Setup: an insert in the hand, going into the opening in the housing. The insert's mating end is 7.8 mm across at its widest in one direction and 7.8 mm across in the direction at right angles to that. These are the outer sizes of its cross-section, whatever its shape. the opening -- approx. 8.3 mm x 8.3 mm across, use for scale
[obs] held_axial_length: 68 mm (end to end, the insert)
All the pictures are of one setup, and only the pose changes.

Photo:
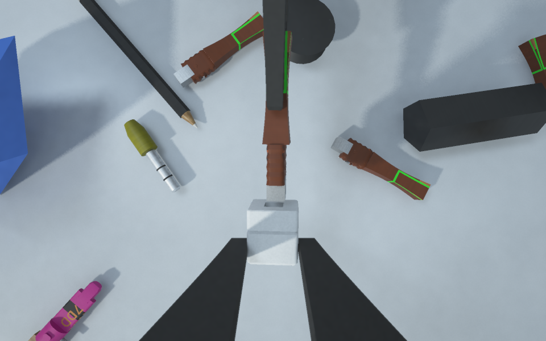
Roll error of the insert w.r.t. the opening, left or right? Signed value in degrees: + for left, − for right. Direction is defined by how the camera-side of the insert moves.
+2.2

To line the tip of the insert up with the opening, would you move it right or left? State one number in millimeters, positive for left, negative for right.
+1.1

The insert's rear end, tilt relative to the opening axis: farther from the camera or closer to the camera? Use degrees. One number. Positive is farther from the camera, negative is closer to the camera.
-2.3

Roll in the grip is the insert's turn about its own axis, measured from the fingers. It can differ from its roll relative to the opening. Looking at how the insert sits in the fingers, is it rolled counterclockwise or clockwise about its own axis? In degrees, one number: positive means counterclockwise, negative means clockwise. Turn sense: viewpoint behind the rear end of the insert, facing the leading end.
-2.2

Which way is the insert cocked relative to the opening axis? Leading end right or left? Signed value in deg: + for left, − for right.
0.0

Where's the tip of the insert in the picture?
[276, 199]

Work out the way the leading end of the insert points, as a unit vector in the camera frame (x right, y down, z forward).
[-0.01, 0.99, 0.17]

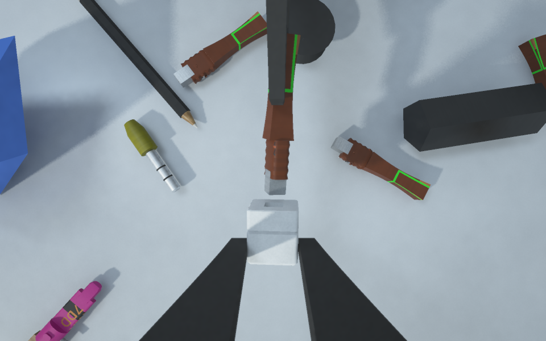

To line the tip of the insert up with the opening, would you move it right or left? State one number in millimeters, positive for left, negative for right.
+0.3

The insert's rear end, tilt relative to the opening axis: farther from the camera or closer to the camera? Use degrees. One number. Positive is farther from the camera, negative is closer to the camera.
-2.0

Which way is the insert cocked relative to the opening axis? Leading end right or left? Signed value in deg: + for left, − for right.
+2.6

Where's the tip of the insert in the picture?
[274, 192]

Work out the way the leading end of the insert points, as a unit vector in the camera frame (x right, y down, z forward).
[-0.05, 0.98, 0.17]

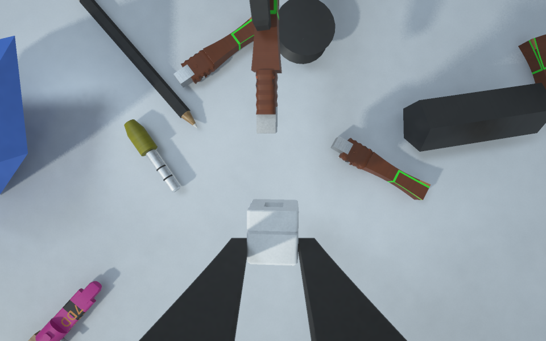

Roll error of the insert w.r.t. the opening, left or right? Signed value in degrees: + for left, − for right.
+2.4

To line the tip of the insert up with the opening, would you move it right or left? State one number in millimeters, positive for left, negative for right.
-3.1

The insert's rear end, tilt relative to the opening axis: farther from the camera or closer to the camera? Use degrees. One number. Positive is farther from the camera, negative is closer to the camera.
-3.5

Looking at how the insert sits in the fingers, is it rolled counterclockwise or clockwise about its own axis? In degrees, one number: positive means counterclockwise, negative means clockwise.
0.0

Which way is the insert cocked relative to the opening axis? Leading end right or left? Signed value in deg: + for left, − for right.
-0.3

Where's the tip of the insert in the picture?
[267, 132]

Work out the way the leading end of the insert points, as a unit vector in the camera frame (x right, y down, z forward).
[0.00, 0.98, 0.19]

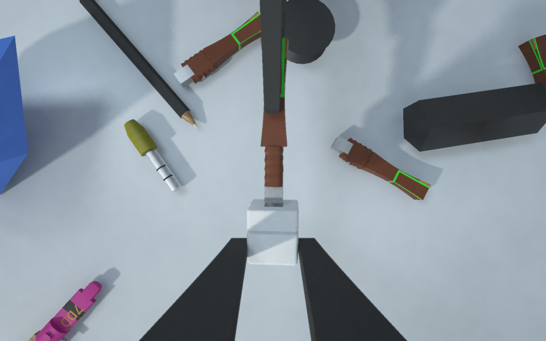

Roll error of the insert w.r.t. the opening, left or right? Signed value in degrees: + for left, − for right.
0.0

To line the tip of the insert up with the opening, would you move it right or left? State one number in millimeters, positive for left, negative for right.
0.0

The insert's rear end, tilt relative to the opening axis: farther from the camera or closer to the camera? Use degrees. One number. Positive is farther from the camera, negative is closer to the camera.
0.0

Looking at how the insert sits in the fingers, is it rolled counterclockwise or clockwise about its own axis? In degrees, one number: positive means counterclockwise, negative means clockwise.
0.0

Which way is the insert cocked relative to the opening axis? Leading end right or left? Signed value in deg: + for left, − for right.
0.0

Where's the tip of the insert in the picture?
[274, 201]

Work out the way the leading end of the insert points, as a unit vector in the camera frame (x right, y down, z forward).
[-0.01, 0.99, 0.13]

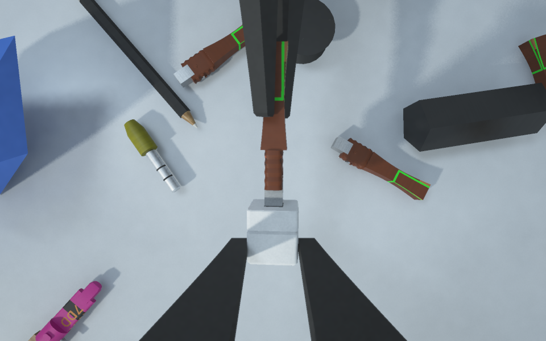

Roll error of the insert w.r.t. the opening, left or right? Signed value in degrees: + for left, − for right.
0.0

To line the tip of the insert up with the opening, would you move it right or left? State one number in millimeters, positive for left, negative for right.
0.0

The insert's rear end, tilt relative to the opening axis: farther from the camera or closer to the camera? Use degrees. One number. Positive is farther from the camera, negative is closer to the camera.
-0.2

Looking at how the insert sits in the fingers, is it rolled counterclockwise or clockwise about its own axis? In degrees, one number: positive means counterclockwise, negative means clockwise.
+18.8

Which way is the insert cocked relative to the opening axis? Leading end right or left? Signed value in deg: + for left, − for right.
-0.1

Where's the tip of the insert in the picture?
[273, 204]

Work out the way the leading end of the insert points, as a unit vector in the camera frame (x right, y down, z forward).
[-0.01, 0.99, 0.14]

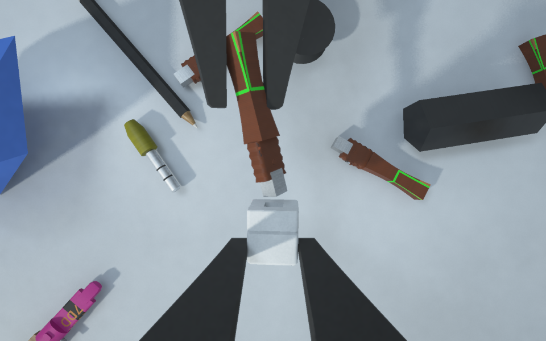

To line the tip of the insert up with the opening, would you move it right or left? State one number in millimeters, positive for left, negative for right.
+0.7

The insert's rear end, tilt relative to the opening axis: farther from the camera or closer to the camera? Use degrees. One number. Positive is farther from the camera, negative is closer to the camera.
-0.6

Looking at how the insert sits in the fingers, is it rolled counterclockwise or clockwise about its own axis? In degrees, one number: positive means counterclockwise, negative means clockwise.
+30.1

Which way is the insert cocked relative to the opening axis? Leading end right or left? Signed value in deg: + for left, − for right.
-14.1

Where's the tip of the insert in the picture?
[275, 194]

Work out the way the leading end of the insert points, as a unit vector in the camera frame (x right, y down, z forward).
[0.24, 0.96, 0.14]

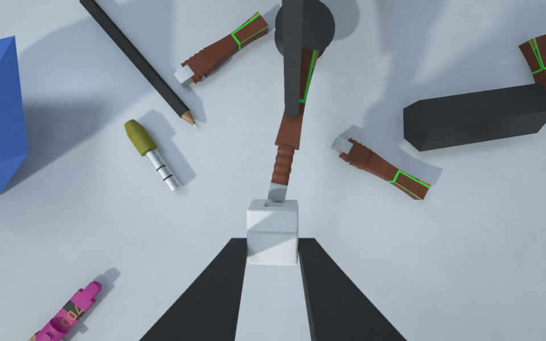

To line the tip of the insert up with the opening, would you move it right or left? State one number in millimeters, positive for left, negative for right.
+1.0

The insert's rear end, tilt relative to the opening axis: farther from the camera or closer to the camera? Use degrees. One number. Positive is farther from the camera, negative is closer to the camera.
+6.0

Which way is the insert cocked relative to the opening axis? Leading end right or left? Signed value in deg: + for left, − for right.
+11.0

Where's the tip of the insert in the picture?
[276, 199]

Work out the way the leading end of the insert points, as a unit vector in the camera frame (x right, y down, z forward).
[-0.20, 0.98, 0.03]

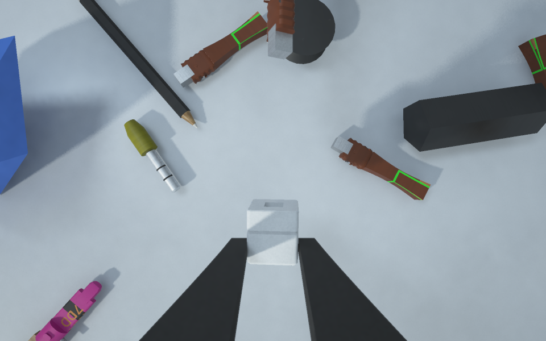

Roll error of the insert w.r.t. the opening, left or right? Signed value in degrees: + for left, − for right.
-26.8

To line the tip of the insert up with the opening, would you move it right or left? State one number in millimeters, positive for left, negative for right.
+2.0

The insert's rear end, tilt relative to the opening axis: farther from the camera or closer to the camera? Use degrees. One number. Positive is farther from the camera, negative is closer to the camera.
+10.8

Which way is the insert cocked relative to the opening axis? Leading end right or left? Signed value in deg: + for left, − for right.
+0.3

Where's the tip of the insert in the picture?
[279, 54]

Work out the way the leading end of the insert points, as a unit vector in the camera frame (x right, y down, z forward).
[-0.01, 1.00, -0.06]
